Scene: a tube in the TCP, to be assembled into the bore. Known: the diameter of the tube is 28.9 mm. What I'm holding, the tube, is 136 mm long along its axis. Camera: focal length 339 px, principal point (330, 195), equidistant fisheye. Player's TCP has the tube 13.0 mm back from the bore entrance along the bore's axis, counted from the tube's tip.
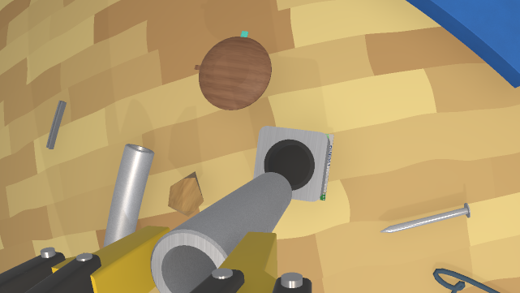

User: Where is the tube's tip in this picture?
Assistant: (271, 193)
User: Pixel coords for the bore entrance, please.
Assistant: (288, 165)
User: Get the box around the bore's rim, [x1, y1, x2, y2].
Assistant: [268, 143, 310, 186]
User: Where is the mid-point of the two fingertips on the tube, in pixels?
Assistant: (208, 252)
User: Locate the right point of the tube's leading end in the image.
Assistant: (292, 193)
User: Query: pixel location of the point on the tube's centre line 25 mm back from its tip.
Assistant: (263, 200)
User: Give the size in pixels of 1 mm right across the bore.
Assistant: 1.4
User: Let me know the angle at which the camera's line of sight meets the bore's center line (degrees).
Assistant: 10 degrees
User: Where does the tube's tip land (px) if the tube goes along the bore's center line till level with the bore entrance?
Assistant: (275, 191)
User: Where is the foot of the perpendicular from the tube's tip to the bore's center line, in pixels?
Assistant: (285, 165)
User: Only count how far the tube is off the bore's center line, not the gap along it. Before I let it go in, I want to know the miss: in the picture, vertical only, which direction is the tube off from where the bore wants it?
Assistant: Down
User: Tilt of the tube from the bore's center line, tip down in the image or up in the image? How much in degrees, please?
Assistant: Up, 5 degrees
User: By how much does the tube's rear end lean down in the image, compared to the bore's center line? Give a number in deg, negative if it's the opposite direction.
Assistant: 5
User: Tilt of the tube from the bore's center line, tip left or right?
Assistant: Left
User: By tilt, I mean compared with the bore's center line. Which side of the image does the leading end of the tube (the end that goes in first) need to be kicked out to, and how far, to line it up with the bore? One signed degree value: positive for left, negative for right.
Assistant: -2°
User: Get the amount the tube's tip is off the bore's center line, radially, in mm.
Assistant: 21.5 mm
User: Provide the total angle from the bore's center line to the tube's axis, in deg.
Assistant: 6 degrees
